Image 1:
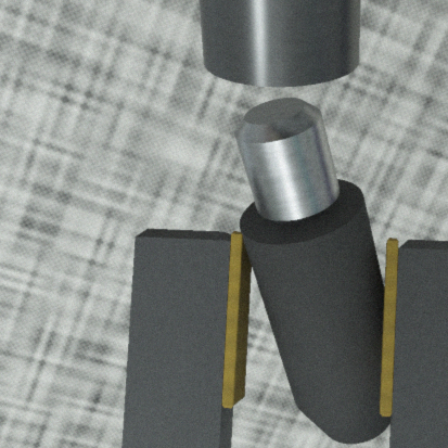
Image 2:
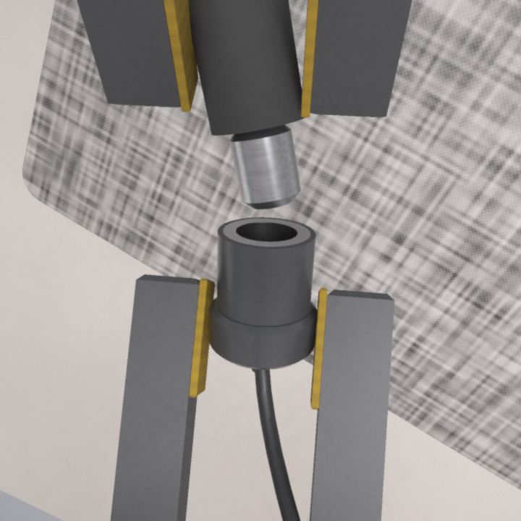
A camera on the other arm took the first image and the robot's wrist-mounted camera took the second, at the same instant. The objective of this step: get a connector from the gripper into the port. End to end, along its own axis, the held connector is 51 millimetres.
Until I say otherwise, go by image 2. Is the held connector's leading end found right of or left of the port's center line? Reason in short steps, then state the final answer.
Leading end at (272, 203), port at (266, 231)
Gap along the axis ≈ 5.9 mm
Pushed straight in, it lands at (270, 234)
Its miss has a component of 4.3 px right
Scale that way ≈ 5.37 px/mm
Offset = 4.3 / 5.37 = 0.8 mm
So: right

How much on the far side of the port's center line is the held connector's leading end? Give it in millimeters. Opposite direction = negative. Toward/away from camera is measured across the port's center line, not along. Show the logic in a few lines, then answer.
Image 2: leading end at (272, 203), port at (266, 231)
Image 1: leading end at (274, 110), port at (281, 60)
Let g be the gap along the axis, d the offset away from image 2's camera, and s the offset to the right in image 2
s ≈ 0.8 mm
In image 2 it looks 5.2 mm out along the axis: 0.95 g + 0.32 d = 5.2
In image 1 it looks 6.0 mm out along the axis: 0.95 g - 0.31 d - 0.06 s = 6.0
Solving: g = 5.9 mm, d = -1.3 mm
So: -1.3

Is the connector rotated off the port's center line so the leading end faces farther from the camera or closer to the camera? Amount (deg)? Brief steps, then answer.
If it were straight, the connector would be seen about 74° from end-on
It's seen about 77° from end-on
Its rear end leans 77 - 74 = 3° farther from the camera, so its leading end points closer to the camera
So: closer, 3°

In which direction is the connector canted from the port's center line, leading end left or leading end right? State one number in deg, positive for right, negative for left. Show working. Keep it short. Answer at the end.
Leading end at (272, 203)
30 mm back along its center line: (240, 26)
If it were straight, that would be at (280, 23)
The difference has a component of 40.0 px left
At about 6.15 px/mm, that's 40.0 / 6.15 = 6.5 mm
Its rear end leans asin(6.5 / 30) = 13° that way, so its leading end points right
So: 13
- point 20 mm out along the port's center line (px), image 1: (285, 207)
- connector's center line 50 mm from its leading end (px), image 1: (356, 413)
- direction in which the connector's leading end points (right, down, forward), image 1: [-0.21, -0.85, -0.49]
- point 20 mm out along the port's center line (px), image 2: (271, 122)
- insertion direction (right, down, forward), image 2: [-0.04, 0.93, 0.37]
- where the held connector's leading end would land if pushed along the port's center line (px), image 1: (273, 63)

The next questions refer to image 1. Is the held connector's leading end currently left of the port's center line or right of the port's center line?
left
